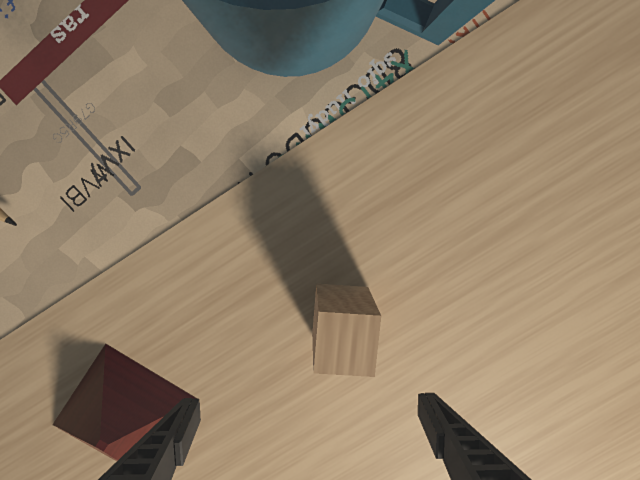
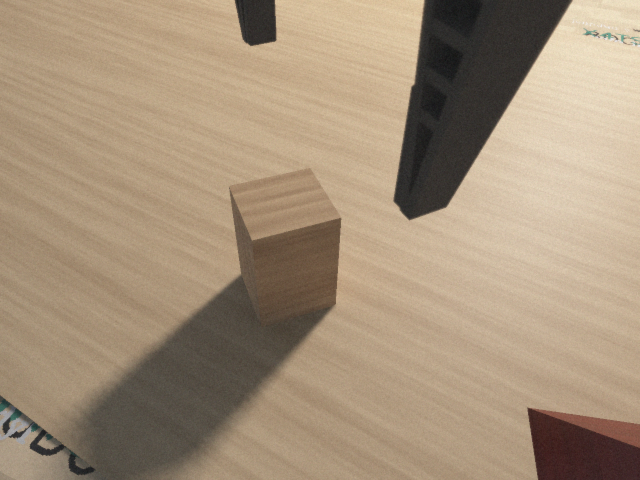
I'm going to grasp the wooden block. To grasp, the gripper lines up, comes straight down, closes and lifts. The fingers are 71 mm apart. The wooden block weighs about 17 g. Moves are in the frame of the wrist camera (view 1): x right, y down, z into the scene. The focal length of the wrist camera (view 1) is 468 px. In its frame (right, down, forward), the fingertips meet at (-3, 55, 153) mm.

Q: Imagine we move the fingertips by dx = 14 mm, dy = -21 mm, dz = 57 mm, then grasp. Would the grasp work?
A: Yes

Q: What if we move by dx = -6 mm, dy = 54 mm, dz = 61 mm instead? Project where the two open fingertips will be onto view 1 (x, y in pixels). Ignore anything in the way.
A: (222, 478) and (377, 474)

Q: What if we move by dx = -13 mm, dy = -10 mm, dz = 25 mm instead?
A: (183, 359) and (370, 355)

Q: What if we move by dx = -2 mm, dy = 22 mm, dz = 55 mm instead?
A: (226, 414) and (386, 410)
